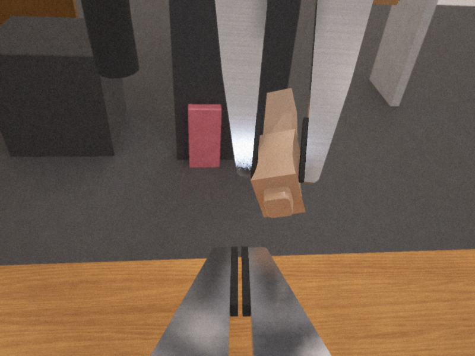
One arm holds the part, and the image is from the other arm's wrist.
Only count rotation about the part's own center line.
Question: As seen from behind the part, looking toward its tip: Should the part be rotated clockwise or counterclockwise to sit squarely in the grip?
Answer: Counterclockwise

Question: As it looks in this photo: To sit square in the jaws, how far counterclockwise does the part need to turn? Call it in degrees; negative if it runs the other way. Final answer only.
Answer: -18
